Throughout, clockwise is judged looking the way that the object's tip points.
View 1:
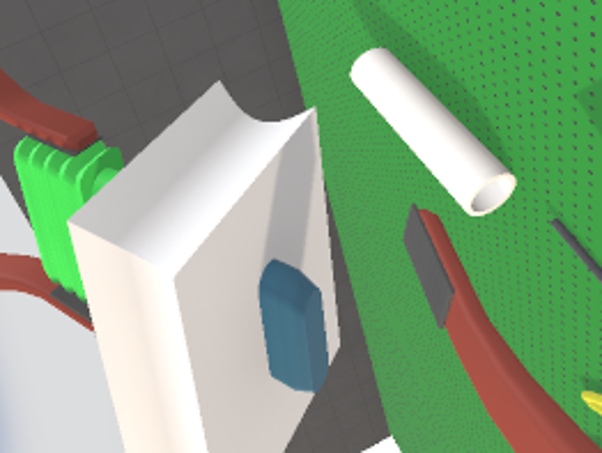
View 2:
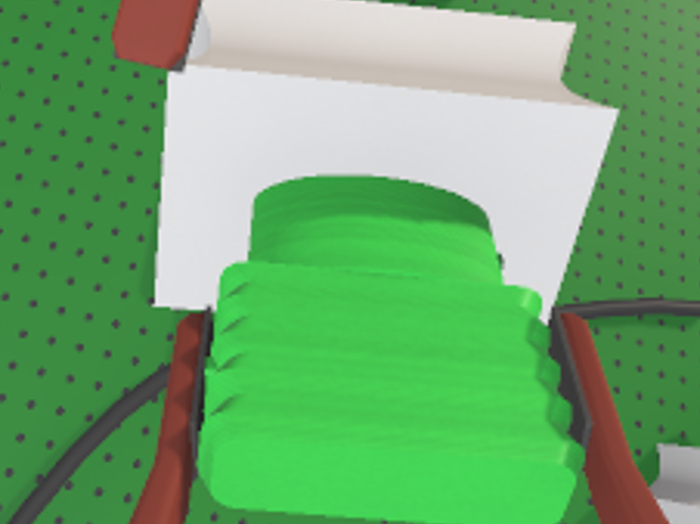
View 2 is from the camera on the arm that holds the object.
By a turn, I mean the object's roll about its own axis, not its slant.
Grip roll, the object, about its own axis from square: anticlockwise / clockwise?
clockwise

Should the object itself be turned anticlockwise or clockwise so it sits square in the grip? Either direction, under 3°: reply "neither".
anticlockwise
